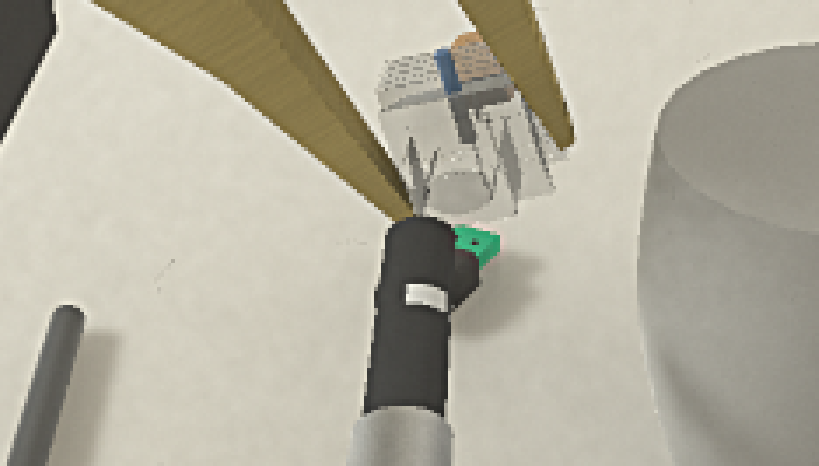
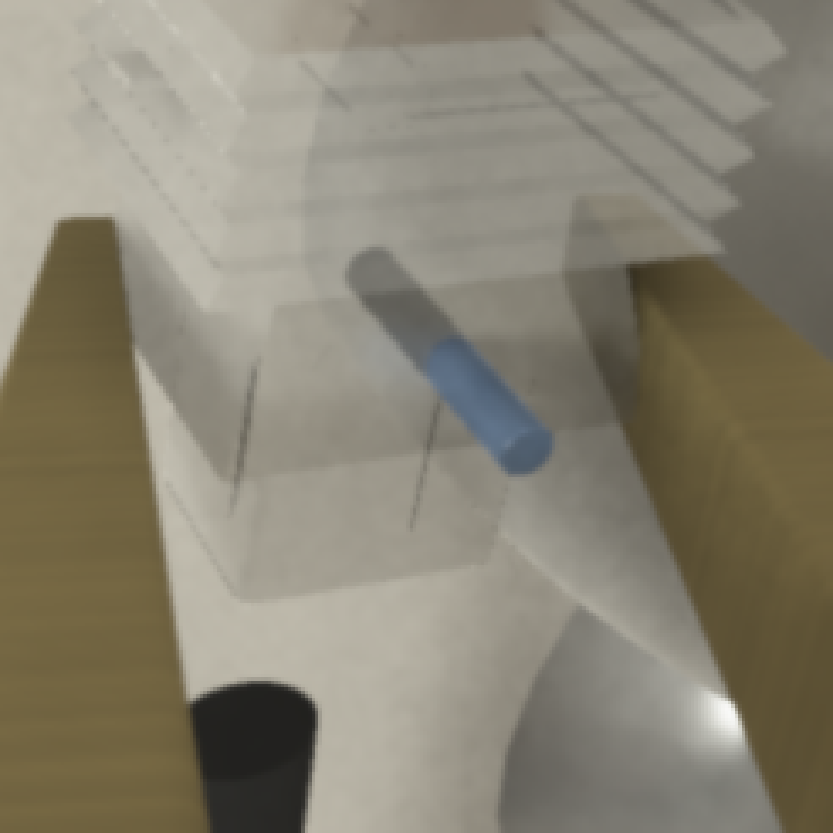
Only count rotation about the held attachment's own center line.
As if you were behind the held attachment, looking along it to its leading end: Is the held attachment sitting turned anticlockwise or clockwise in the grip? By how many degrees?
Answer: 16° anticlockwise

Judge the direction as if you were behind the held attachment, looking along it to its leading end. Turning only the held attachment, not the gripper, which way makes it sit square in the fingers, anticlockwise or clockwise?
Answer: Clockwise
